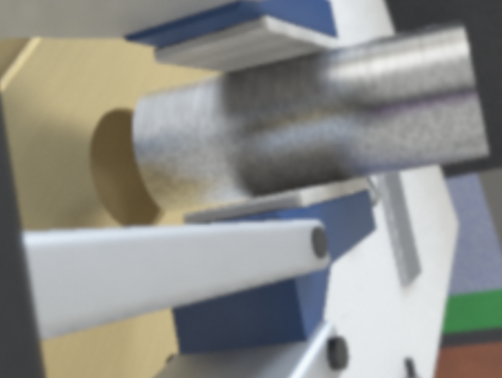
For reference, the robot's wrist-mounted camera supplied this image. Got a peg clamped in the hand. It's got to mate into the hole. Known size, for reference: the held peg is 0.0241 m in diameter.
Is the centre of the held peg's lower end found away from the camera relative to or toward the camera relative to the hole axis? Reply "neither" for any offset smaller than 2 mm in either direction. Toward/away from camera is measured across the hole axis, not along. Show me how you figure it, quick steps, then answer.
Tip at [164, 150], hole at [133, 169]
Gap along the axis ≈ 12.3 mm
Pushed straight in, it lands at [113, 163]
Its miss has a component of 17.8 px toward the camera
Scale that way ≈ 3.12 px/mm
Offset = 17.8 / 3.12 = 5.7 mm
Answer: Toward
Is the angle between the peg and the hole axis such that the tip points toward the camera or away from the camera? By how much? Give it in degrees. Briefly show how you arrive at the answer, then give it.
If it were straight, the peg would be seen about 56° from end-on
It's seen about 65° from end-on
Its tail end leans 65 - 56 = 9° away from the camera, so its tip points toward the camera
Answer: Toward, 9°
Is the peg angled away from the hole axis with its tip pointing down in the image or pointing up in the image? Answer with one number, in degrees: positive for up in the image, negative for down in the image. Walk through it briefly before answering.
Tip at [164, 150]
50 mm back along its center line: [422, 98]
If it were straight, that would be at [412, 88]
The difference has a component of 12.5 px down in the image
At about 5.85 px/mm, that's 12.5 / 5.85 = 2.1 mm
Its tail end leans asin(2.1 / 50) = 2° that way, so its tip points up in the image
Answer: 2
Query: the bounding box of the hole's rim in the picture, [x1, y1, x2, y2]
[89, 107, 171, 232]
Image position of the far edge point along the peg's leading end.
[188, 144]
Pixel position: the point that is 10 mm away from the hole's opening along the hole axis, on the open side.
[173, 159]
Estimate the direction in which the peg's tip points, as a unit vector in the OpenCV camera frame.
[-0.96, 0.19, 0.22]
